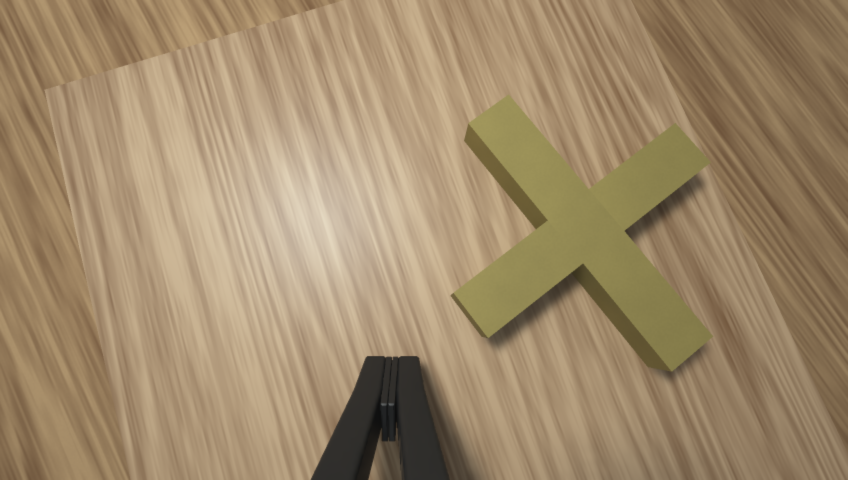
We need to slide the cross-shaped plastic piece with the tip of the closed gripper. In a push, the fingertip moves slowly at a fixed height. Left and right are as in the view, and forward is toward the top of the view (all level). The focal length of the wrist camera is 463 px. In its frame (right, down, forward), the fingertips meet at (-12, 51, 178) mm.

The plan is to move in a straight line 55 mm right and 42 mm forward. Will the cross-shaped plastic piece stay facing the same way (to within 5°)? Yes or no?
Yes

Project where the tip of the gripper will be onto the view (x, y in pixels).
(529, 264)

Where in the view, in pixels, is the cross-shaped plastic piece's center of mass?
(578, 230)

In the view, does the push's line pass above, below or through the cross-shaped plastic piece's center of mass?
Through it

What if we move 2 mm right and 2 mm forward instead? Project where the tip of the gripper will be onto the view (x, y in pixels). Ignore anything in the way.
(397, 366)
